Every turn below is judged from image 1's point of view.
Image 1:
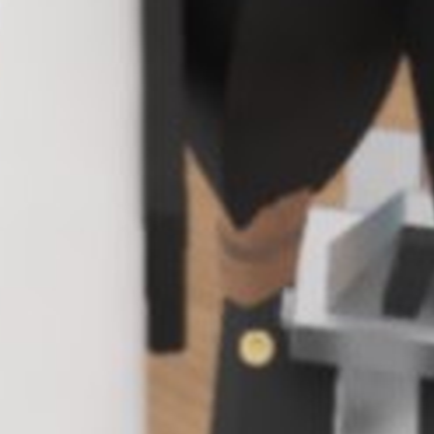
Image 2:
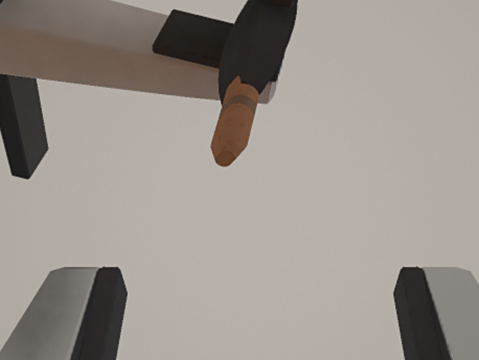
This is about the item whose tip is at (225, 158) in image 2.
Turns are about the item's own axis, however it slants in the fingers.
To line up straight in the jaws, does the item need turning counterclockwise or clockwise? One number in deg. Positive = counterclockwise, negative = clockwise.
-27

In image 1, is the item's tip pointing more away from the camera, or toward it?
away

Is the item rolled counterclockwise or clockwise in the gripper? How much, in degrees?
counterclockwise, 27°

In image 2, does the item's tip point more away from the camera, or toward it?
toward
